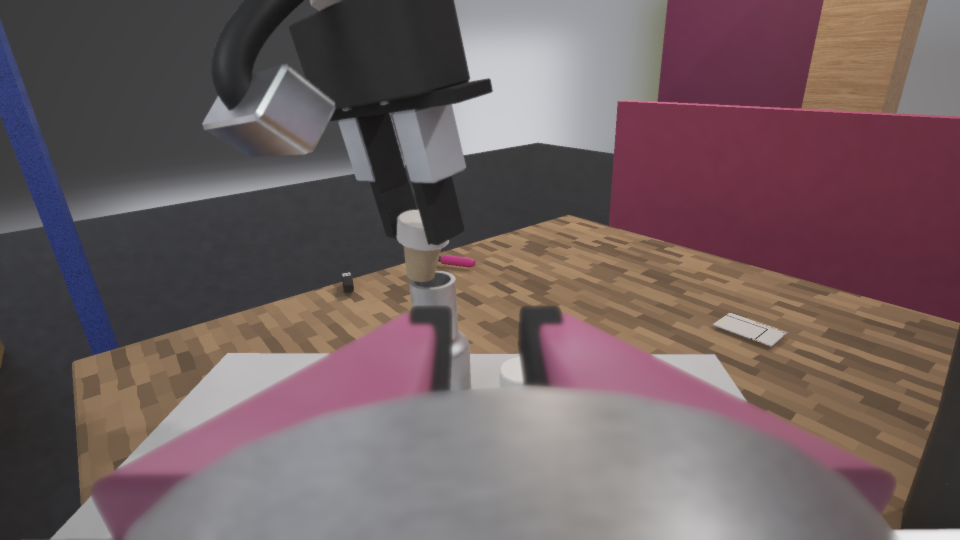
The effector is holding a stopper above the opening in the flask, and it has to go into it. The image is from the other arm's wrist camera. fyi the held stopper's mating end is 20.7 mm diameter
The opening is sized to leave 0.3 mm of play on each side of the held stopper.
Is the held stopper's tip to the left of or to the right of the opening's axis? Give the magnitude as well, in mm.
Left, 6.6 mm
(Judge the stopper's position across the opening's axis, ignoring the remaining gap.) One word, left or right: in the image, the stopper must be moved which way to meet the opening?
right
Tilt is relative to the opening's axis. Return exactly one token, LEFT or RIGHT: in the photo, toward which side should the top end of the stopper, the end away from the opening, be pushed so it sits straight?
LEFT
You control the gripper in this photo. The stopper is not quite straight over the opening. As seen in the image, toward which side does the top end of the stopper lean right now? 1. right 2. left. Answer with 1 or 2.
1
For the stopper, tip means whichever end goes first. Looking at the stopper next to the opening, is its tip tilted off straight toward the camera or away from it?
Its tip is tilted off away from the camera.
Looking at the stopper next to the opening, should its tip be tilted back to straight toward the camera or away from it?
Its tip should be tilted back toward the camera.
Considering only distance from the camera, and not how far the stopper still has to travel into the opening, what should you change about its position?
Move it closer to the camera
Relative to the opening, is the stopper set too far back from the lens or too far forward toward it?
Too far back from the lens, 2.2 mm.
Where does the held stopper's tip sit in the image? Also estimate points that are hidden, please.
(420, 275)
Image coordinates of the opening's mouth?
(432, 279)
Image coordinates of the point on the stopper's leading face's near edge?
(420, 281)
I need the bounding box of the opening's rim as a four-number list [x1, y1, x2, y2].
[413, 272, 450, 287]
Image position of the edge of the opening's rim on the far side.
(431, 272)
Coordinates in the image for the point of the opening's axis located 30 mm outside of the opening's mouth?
(428, 230)
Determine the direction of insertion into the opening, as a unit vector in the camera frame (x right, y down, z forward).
[0.03, 0.92, 0.39]
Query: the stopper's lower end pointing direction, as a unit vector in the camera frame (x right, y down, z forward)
[-0.11, 0.88, 0.45]
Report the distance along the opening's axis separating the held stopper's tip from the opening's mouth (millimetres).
2.5 mm
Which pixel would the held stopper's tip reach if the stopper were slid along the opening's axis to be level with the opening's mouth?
(420, 279)
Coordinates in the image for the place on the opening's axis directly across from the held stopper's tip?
(432, 275)
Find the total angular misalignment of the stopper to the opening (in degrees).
9°
